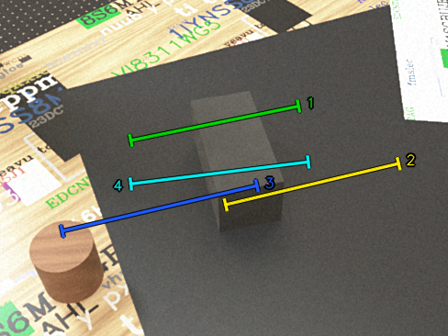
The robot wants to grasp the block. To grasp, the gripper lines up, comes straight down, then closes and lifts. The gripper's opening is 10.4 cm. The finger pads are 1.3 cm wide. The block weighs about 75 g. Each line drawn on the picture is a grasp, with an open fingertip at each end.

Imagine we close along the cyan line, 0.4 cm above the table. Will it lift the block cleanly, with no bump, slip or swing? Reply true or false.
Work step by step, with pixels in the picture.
Open fingertips: [130, 183] and [308, 161]
Way in: clear.
The fingers overlap it by 3.0 cm from their tips.
Width at the pads: 3.5 cm
Once gripped, the pads press on it head-on.
Weight: about 75 g
Center of mass: [235, 159], 0.3 cm horizontally from the middle of where it's gripped
The pads can hold that.
Answer: true
